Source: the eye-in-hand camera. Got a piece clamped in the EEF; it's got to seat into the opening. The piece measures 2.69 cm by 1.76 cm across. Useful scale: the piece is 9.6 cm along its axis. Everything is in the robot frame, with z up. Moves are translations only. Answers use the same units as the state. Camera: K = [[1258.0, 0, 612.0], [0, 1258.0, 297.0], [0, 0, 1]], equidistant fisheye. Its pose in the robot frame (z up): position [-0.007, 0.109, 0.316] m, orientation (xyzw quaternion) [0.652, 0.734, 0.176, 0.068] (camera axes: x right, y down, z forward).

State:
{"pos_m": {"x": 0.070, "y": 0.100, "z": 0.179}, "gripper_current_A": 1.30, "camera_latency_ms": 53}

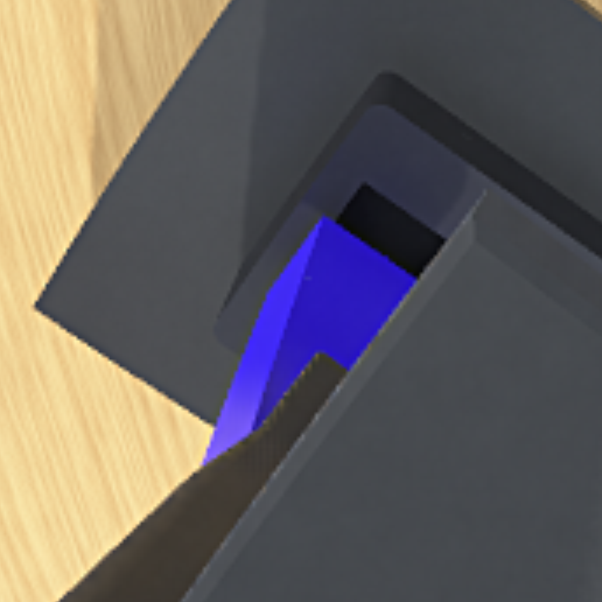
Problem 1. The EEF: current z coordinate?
0.179
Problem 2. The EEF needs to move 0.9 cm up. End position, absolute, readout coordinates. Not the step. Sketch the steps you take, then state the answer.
Now at {"x": 0.070, "y": 0.100, "z": 0.179}
Move by {"x": 0.000, "y": 0.000, "z": 0.009}
x: 0.070 + 0.000 = 0.070
y: 0.100 + 0.000 = 0.100
z: 0.179 + 0.009 = 0.188
=> {"x": 0.070, "y": 0.100, "z": 0.188}
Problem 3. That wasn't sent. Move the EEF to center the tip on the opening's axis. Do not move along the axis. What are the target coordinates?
{"x": 0.066, "y": 0.106, "z": 0.179}
